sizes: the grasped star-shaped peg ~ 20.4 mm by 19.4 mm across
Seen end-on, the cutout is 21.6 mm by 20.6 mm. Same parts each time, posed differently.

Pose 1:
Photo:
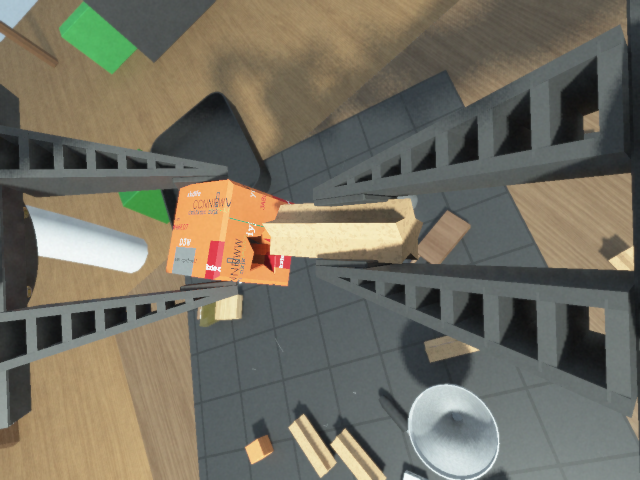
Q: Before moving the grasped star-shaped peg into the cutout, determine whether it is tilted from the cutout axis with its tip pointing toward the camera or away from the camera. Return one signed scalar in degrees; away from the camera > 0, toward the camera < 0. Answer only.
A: 0

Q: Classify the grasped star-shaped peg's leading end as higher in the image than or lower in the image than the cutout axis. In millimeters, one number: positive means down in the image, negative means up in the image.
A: -7.5

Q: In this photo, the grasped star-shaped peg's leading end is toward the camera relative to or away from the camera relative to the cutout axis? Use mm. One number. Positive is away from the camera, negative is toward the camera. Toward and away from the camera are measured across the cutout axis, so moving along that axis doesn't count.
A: -0.9
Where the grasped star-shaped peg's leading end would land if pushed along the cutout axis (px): [265, 231]
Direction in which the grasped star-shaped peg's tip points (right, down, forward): [-0.79, -0.02, 0.61]

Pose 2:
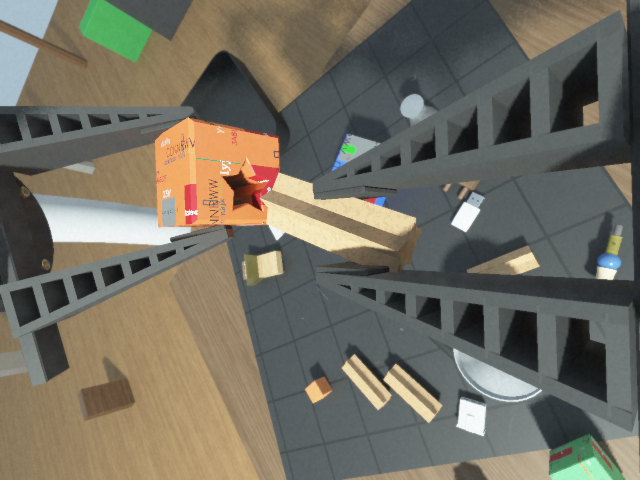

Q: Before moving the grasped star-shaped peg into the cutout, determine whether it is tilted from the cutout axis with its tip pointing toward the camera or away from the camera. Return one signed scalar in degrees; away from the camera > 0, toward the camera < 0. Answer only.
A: -11

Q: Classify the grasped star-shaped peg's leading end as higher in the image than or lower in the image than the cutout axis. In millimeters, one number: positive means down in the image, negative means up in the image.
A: 6.6

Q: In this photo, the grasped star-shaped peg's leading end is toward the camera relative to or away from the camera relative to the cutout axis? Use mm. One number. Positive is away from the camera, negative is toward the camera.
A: 5.8
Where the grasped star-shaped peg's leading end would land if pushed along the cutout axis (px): [263, 201]
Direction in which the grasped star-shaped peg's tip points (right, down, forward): [-0.82, -0.33, 0.47]

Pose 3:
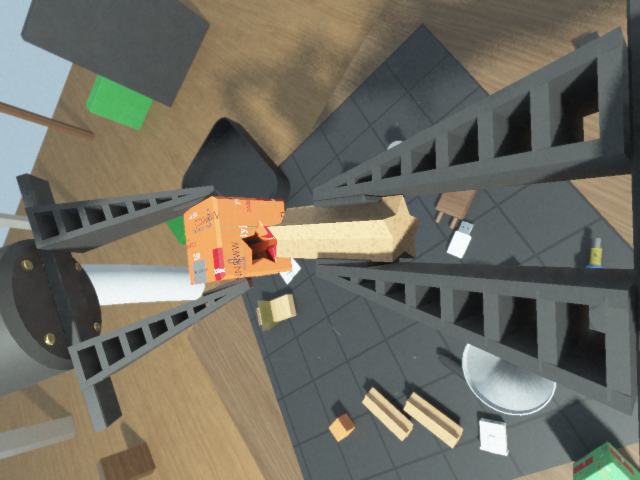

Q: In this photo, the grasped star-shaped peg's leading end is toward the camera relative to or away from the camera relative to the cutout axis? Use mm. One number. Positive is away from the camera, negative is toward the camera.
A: -7.2
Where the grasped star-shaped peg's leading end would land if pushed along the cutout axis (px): [249, 245]
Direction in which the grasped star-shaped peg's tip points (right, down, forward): [-0.70, 0.02, 0.72]

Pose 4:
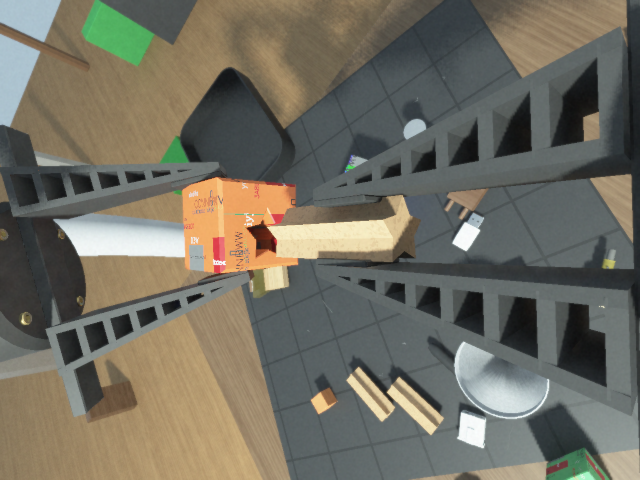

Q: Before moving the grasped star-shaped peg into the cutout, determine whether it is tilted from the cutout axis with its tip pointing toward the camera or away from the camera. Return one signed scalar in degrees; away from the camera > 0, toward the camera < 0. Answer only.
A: 0

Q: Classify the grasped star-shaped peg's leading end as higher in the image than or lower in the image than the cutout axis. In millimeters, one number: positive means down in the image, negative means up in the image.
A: 0.0

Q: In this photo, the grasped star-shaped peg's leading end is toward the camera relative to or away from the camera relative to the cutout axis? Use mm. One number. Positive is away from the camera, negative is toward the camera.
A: 0.0
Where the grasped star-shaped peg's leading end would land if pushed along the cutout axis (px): [268, 235]
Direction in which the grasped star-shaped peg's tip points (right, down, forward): [-0.70, 0.02, 0.72]

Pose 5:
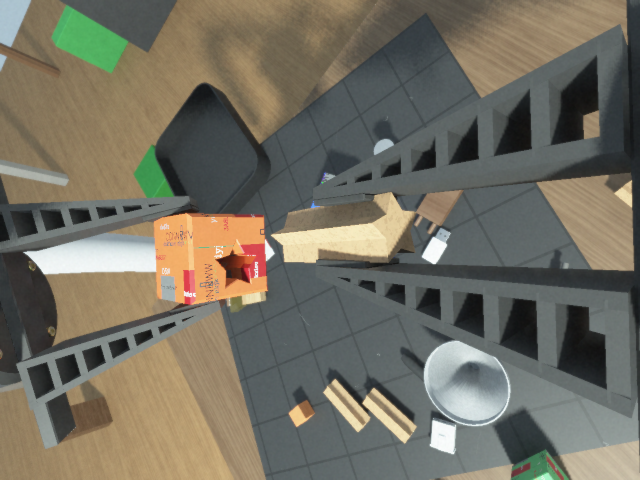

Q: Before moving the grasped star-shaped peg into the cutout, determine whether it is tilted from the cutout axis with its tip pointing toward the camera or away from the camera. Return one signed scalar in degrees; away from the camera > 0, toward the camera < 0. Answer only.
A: 9

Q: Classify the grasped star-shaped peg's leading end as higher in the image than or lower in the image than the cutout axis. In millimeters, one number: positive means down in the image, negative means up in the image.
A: -11.6

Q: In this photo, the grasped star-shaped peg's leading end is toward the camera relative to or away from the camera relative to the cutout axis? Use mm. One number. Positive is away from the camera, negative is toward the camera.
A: 6.2
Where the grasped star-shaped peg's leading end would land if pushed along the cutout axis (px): [249, 240]
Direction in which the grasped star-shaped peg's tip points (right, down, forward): [-0.62, 0.06, 0.78]

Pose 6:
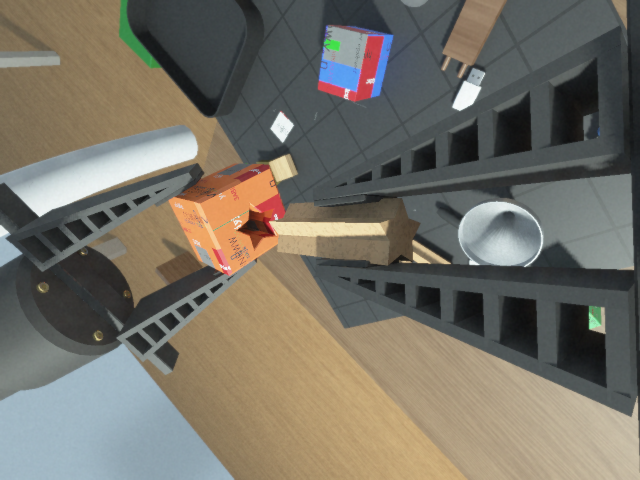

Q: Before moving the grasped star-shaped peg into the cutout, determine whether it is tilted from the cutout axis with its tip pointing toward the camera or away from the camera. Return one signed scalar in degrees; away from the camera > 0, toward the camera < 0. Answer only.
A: 2

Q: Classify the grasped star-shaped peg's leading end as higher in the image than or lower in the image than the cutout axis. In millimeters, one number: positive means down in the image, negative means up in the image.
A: -1.8

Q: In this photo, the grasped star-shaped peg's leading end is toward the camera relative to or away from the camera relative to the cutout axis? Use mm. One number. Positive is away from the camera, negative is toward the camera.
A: -2.8
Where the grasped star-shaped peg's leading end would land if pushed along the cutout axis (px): [255, 220]
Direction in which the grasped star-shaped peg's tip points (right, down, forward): [-0.67, -0.04, 0.74]

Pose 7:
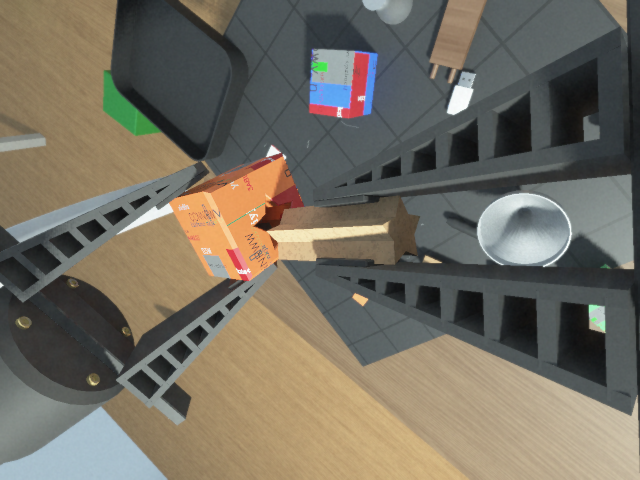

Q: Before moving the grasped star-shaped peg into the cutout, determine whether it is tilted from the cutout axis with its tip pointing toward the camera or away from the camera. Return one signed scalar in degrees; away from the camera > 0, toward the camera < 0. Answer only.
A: 0

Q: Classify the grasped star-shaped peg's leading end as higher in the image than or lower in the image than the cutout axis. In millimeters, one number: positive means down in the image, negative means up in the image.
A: 6.1

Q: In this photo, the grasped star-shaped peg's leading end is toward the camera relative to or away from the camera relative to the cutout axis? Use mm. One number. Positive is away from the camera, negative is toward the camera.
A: 2.6
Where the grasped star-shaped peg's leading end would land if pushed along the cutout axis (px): [283, 235]
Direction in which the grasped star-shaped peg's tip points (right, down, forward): [-0.70, 0.02, 0.72]

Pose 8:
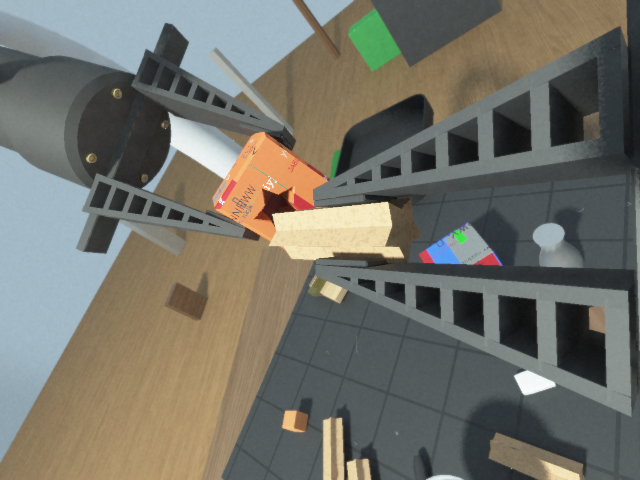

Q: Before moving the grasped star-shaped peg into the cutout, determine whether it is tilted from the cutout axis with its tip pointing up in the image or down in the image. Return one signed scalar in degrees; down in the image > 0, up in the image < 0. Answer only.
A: 11

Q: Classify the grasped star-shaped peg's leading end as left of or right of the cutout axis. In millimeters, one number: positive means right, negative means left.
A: 0.6

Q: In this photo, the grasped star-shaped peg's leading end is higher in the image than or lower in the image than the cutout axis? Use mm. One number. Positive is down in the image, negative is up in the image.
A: 7.9
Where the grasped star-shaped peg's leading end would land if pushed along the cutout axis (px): [281, 226]
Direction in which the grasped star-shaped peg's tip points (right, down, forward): [-0.70, 0.02, 0.72]
